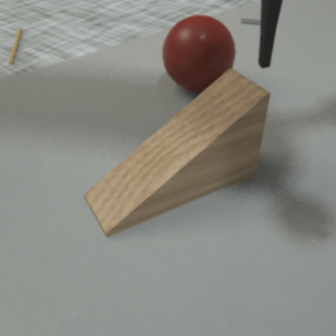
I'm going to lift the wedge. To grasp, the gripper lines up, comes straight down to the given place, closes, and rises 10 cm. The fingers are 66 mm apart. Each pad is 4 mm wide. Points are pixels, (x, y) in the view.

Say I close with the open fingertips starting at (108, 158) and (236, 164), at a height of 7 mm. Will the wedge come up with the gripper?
No.
